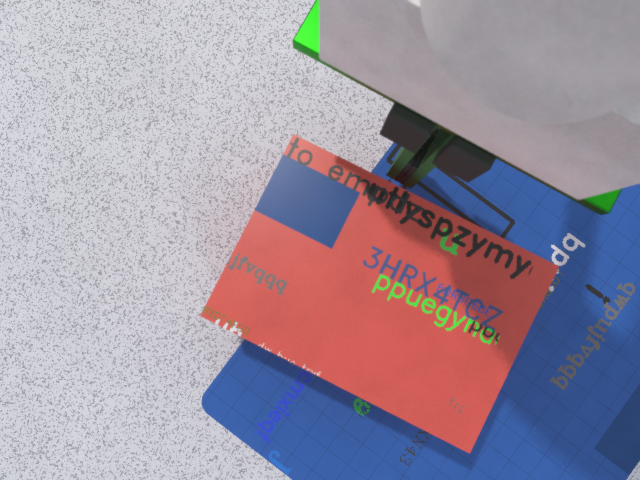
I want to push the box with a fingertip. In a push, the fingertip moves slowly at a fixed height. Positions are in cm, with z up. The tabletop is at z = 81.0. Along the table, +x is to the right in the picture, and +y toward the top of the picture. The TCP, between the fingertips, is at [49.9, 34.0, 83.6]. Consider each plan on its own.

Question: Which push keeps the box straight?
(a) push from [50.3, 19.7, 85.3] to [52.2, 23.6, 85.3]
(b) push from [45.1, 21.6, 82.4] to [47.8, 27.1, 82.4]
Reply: (b)

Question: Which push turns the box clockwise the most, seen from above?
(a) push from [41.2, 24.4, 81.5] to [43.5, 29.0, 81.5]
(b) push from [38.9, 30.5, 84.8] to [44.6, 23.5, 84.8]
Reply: (a)

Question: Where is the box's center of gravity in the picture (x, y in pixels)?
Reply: [372, 288]

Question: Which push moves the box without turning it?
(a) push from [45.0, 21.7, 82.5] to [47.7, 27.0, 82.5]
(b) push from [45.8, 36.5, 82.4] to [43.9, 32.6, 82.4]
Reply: (a)

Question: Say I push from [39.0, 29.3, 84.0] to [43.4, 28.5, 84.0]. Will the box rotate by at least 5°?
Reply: No.

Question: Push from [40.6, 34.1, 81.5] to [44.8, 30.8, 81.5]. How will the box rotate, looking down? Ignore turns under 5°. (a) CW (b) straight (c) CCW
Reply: b

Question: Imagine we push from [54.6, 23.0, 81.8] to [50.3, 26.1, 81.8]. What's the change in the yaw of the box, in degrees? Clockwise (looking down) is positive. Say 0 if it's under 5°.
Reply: 0

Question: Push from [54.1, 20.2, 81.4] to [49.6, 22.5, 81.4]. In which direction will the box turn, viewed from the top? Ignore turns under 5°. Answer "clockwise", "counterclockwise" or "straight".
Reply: clockwise

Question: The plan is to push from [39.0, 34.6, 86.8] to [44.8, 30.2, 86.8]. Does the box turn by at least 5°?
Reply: No.

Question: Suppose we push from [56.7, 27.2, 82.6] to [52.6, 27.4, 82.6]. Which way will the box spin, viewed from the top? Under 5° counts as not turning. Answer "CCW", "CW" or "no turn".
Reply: no turn

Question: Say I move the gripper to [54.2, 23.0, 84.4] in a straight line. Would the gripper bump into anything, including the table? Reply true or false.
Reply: true

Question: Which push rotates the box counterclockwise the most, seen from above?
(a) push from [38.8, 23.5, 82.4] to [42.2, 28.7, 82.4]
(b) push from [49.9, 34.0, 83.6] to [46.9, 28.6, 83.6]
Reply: (b)
